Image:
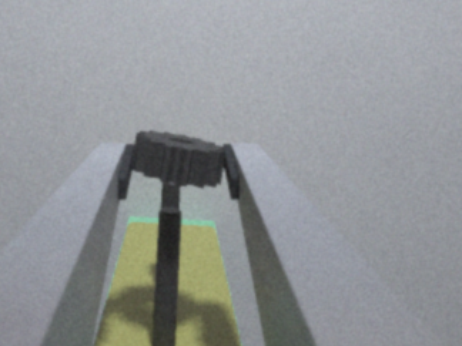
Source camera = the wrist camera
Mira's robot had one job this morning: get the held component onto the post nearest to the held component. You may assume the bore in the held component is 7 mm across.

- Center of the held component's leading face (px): (175,174)
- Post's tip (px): (170,210)
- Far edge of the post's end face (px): (170,207)
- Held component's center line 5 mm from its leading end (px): (178,155)
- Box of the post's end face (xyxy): [160, 207, 180, 213]
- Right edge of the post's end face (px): (180,210)
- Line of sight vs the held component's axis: 78°
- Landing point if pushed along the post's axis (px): (173,214)
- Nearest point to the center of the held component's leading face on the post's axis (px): (172,171)
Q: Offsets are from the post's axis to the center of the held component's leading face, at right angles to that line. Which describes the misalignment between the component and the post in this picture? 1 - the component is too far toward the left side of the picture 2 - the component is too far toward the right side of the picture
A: 2
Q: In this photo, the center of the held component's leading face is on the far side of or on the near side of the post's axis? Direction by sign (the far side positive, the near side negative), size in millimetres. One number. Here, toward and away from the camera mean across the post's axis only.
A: -4
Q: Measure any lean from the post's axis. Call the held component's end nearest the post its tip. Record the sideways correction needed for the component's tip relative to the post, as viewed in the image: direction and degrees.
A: Right, 7°
